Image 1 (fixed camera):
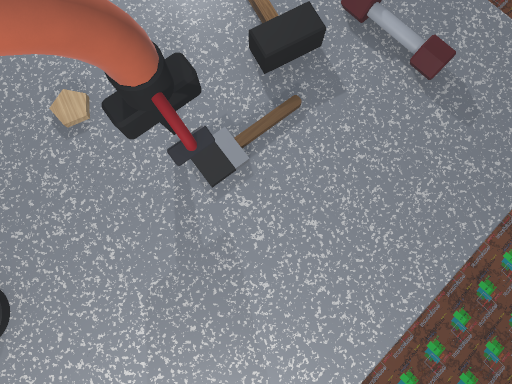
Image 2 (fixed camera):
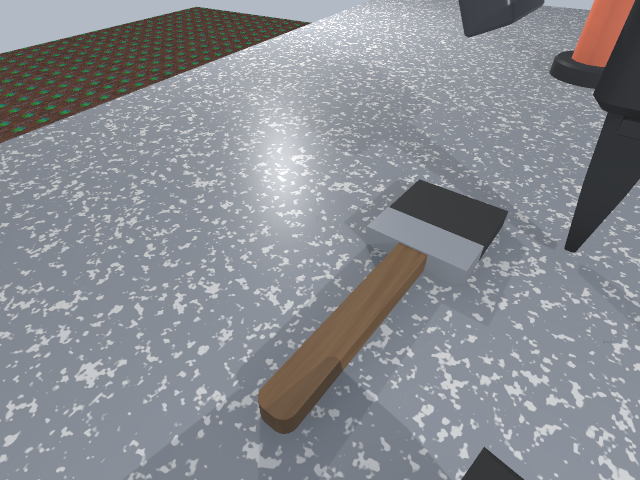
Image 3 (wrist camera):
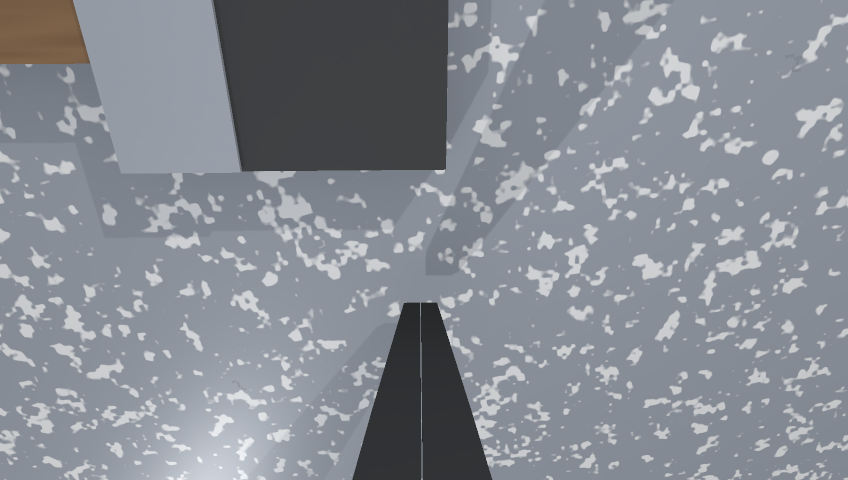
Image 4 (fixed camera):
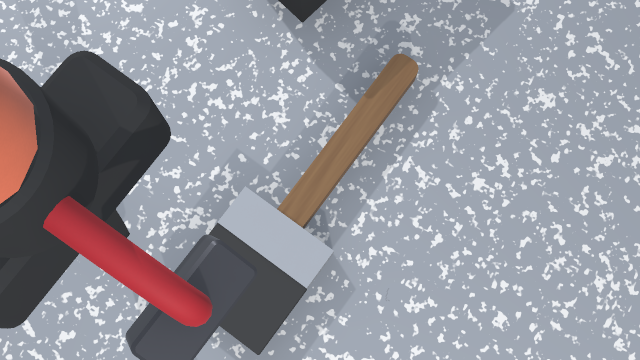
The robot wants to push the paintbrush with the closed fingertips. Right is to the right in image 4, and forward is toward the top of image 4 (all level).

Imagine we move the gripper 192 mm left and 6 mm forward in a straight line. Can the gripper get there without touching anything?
No.
